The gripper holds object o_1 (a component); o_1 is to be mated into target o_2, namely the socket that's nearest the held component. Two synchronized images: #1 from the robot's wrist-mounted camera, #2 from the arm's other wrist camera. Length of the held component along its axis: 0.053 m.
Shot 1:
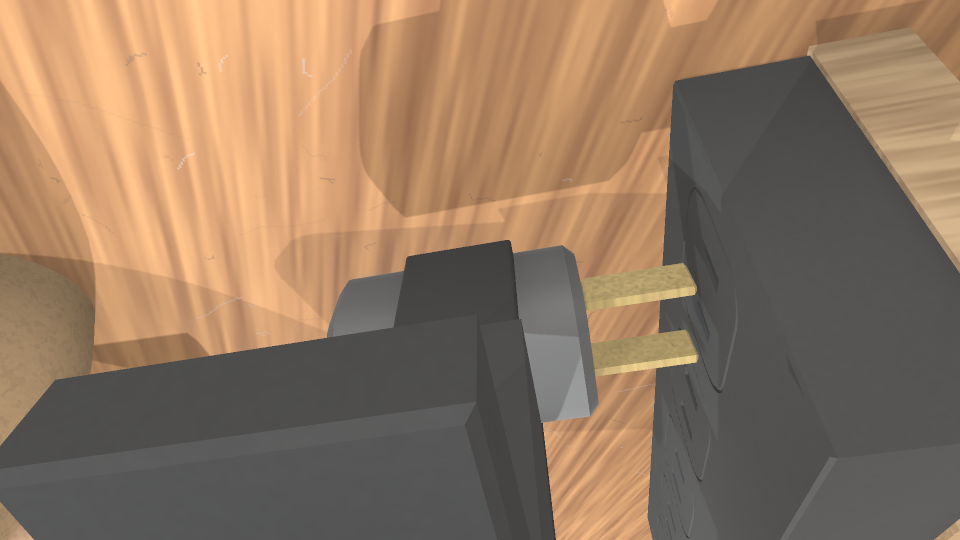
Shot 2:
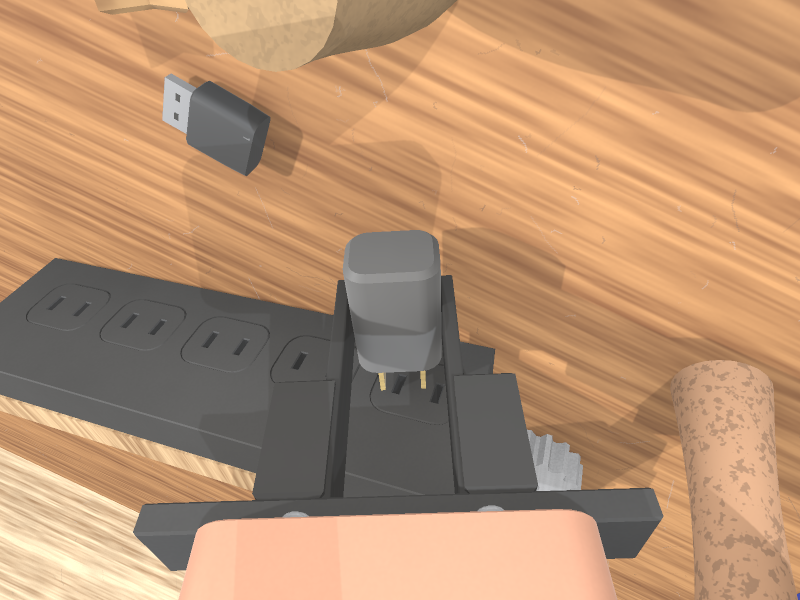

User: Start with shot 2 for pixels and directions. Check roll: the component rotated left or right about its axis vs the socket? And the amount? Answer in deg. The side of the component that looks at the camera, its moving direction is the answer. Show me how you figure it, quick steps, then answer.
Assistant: Across its tip, its midline runs from [381, 383] to [425, 381]
Matched to the socket, that would run from [382, 377] to [424, 386]
So it's rolled about 19° right
Answer: right, 19°
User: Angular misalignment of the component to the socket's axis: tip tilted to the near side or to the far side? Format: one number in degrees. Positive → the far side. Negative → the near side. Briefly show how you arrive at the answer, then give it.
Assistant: Tip at [403, 382]
50 mm back along its center line: [392, 260]
If it were straight, that would be at [392, 261]
The difference has a component of 0.9 px to the far side
At about 2.53 px/mm, that's 0.9 / 2.53 = 0.4 mm
Its tail end leans asin(0.4 / 50) = 0° that way
Answer: 0
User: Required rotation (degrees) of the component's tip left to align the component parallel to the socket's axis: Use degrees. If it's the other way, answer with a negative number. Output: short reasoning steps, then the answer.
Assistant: Tip at [403, 382]
50 mm back along its center line: [392, 260]
If it were straight, that would be at [392, 261]
The difference has a component of 0.7 px left
At about 3.95 px/mm, that's 0.7 / 3.95 = 0.2 mm
Its tail end leans asin(0.2 / 50) = 0° that way
Answer: 0
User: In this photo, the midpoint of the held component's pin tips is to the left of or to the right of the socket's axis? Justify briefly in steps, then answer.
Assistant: Tip at [403, 382], socket at [418, 388]
Gap along the axis ≈ 1.5 mm
Pushed straight in, it lands at [403, 384]
Its miss has a component of 14.0 px left
Scale that way ≈ 3.13 px/mm
Offset = 14.0 / 3.13 = 4.5 mm
Answer: left
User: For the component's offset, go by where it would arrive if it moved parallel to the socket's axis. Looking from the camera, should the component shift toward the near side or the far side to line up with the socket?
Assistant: Near side
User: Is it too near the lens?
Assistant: No
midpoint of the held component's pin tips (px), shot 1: [692, 312]
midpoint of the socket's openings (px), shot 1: [705, 292]
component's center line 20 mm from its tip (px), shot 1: [560, 332]
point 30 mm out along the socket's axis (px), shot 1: [501, 323]
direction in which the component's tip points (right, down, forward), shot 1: [0.98, -0.16, -0.11]
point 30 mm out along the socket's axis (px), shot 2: [414, 323]
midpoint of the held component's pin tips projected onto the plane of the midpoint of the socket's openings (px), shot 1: [702, 311]
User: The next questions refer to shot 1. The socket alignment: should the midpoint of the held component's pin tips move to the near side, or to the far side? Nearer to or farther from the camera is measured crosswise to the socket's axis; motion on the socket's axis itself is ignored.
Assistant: near side
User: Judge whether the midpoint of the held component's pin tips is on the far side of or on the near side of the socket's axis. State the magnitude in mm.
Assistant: far side, 4.0 mm
